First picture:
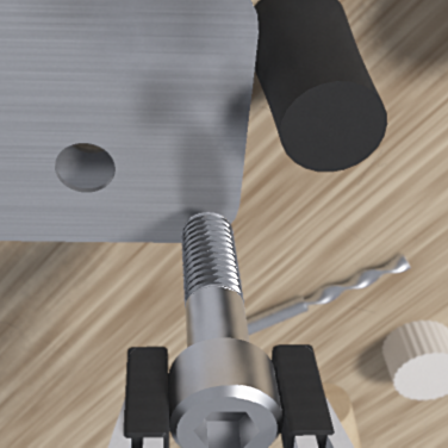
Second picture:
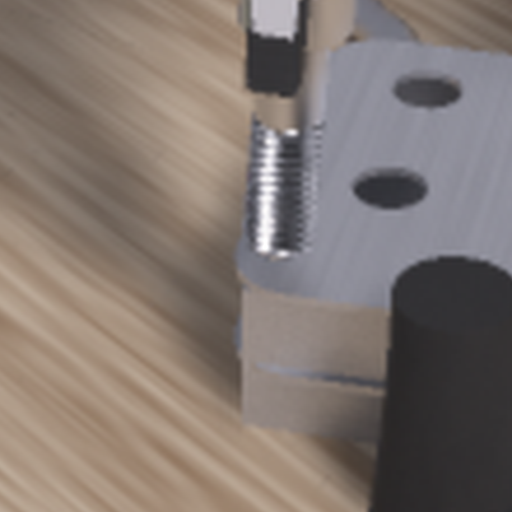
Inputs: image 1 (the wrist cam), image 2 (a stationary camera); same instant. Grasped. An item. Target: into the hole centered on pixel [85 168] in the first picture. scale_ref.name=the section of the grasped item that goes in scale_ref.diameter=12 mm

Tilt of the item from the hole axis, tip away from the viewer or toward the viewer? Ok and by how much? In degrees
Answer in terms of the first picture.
3° away
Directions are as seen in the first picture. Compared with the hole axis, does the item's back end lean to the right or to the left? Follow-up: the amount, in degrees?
0°
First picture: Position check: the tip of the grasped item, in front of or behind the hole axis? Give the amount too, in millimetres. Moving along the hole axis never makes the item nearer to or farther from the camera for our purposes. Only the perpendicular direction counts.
13.3 mm behind
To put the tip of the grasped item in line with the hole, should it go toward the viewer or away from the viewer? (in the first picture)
toward
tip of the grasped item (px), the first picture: (207, 232)
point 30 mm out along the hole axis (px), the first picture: (71, 260)
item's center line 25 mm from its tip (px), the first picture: (214, 308)
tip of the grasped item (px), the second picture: (277, 239)
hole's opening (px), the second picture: (389, 187)
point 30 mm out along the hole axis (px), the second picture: (395, 39)
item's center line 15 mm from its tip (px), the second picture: (283, 163)
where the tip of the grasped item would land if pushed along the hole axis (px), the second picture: (277, 265)
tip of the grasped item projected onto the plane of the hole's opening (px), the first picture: (205, 217)
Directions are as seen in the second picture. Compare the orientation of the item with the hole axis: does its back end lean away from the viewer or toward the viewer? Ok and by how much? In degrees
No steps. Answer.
1° toward
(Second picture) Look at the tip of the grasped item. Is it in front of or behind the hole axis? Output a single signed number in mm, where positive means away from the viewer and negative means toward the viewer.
-24.2
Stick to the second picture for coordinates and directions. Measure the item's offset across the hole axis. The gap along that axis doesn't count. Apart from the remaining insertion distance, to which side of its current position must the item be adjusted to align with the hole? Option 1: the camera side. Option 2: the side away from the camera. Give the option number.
2
